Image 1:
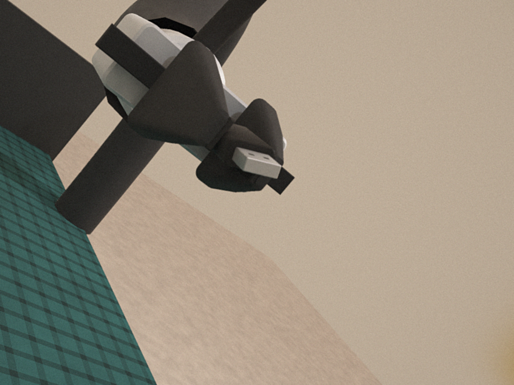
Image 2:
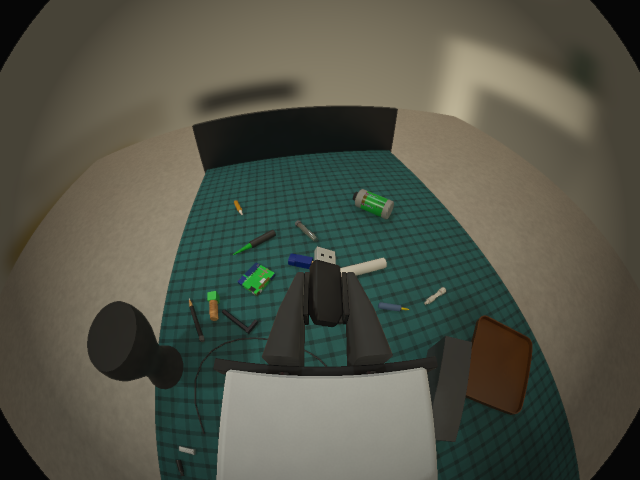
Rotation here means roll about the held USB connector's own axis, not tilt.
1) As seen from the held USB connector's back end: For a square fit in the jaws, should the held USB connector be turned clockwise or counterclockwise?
Counterclockwise

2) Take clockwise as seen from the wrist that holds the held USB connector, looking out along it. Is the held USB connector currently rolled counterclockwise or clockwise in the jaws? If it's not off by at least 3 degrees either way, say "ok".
Clockwise

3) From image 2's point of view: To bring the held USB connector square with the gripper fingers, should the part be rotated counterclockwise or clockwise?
Counterclockwise

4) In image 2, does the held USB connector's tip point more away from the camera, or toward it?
Away

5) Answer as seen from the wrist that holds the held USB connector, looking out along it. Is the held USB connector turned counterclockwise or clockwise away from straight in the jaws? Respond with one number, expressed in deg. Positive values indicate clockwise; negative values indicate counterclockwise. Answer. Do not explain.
+23.5
